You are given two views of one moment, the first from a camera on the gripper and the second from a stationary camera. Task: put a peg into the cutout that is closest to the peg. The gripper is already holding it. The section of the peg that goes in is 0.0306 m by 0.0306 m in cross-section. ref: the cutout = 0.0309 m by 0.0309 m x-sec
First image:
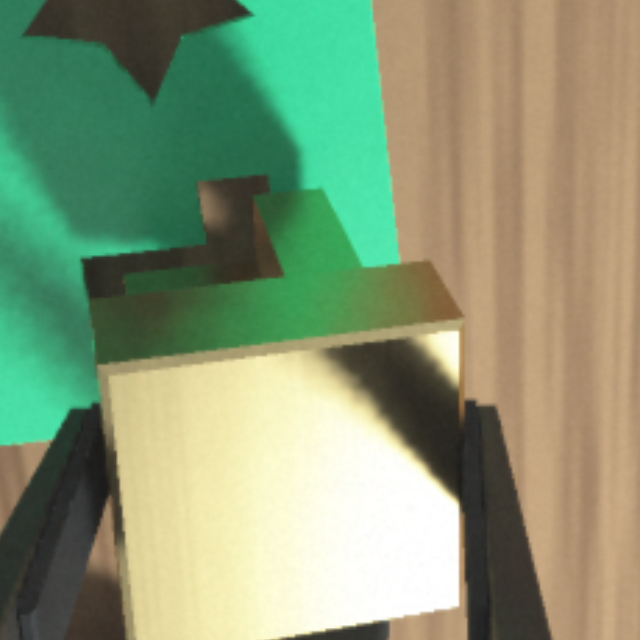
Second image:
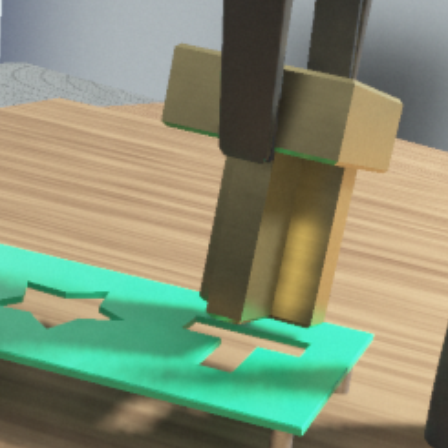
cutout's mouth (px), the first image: [182, 274]
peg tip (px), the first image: [226, 285]
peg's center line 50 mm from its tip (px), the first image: [282, 458]
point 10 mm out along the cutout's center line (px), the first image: [177, 303]
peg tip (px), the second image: [246, 316]
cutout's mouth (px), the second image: [233, 347]
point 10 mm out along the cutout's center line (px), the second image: [239, 309]
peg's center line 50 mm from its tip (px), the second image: [288, 113]
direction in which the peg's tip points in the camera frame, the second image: [-0.22, 0.95, 0.21]
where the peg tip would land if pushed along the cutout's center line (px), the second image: [243, 338]
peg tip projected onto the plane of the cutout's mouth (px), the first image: [228, 268]
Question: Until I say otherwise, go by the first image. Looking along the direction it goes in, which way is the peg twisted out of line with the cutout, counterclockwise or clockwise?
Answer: It's twisted 5° clockwise out of line.
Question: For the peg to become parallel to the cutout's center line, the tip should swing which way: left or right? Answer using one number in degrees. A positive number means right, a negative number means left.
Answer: 11
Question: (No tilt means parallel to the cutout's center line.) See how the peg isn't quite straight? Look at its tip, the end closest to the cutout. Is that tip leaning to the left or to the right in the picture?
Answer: Left
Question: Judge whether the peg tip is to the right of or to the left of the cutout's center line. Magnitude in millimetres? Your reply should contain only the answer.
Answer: right, 7.0 mm
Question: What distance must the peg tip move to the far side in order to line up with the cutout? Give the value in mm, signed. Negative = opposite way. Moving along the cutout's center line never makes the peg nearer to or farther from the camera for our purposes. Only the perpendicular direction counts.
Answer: 2.0
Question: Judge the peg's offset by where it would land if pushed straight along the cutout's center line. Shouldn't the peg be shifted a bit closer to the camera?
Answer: No
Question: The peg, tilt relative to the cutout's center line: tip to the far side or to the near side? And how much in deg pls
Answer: far side, 2 degrees
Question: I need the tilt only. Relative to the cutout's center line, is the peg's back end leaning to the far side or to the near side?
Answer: near side
